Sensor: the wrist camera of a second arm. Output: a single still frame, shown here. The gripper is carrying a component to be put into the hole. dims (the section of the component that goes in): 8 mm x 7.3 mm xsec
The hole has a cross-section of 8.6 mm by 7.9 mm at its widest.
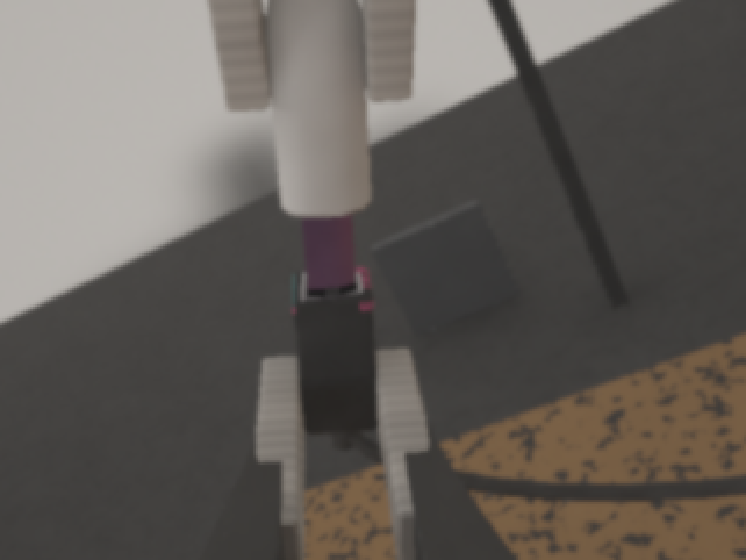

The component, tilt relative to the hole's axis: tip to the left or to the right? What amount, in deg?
0 deg

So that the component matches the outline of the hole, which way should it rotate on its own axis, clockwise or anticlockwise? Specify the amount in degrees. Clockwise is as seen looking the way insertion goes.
0 deg

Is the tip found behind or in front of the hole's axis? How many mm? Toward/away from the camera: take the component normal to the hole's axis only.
0.0 mm
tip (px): [331, 277]
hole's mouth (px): [331, 284]
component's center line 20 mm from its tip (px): [322, 150]
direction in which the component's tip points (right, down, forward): [0.06, 0.90, 0.43]
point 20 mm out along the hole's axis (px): [323, 158]
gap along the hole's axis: 1.2 mm
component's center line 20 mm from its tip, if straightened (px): [322, 150]
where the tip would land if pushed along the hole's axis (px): [331, 284]
